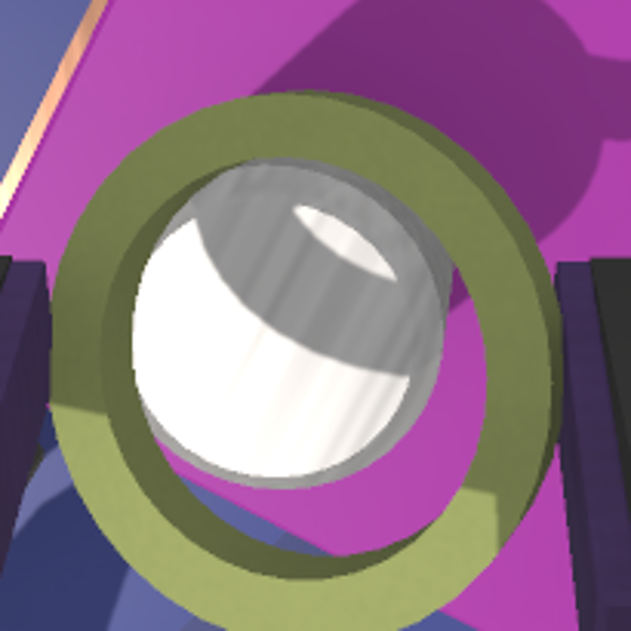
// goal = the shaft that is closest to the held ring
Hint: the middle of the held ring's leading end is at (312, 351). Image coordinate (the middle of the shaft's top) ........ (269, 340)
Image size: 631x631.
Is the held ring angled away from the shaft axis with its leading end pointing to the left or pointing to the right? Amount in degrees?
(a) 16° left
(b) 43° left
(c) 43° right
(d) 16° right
d
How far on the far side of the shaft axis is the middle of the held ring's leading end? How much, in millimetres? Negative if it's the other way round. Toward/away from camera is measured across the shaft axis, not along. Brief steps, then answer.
Leading end at (312, 351), shaft at (269, 340)
Gap along the axis ≈ 13.0 mm
Pushed straight on, it lands at (336, 276)
Its miss has a component of 83.1 px nearer to the camera
Scale that way ≈ 13.11 px/mm
Offset = 83.1 / 13.11 = 6.3 mm
Answer: -6.3
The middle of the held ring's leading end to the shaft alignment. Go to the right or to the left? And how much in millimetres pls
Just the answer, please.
3.0 mm left
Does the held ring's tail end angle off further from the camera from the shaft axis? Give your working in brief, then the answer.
Leading end at (312, 351)
10 mm back along its center line: (251, 386)
If it were straight, that would be at (289, 421)
The difference has a component of 16.1 px nearer to the camera
At about 16.12 px/mm, that's 16.1 / 16.12 = 1.0 mm
Its tail end leans asin(1.0 / 10) = 6° that way, so its leading end points further from the camera
Answer: no
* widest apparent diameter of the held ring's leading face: 533 px
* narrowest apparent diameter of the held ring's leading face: 479 px
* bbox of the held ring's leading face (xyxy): [82, 92, 565, 618]
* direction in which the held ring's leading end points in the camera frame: [0.30, 0.06, 0.95]
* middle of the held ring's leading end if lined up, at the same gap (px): (237, 422)
